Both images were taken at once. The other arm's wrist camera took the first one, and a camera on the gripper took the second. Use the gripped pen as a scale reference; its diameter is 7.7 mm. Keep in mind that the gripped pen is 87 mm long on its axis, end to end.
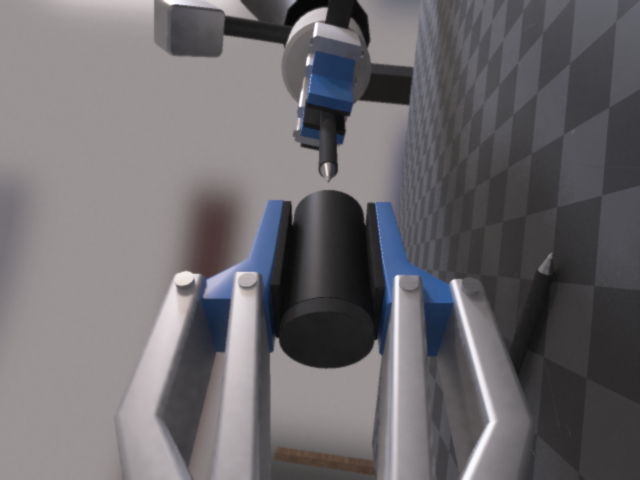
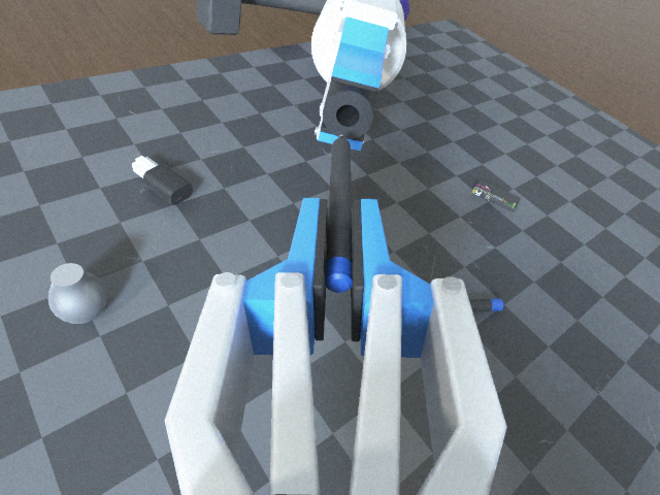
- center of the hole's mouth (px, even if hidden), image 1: [329, 218]
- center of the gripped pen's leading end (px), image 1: [328, 181]
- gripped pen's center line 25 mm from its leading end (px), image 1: [328, 152]
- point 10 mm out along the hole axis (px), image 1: [329, 201]
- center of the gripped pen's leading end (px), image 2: [341, 135]
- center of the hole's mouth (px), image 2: [347, 115]
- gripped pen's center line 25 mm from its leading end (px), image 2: [340, 166]
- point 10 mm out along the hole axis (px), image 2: [346, 125]
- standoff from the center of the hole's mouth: 21.0 mm
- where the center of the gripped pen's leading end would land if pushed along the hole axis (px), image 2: [345, 114]
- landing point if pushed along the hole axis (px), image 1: [327, 215]
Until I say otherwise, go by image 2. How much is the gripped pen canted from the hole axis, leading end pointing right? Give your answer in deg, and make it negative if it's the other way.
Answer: -4
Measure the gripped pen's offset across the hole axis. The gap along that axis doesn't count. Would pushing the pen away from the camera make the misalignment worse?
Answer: No
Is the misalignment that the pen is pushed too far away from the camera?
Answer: No
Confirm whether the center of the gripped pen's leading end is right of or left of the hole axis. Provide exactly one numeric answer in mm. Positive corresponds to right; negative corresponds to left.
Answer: -1.3
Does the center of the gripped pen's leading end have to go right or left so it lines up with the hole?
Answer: right
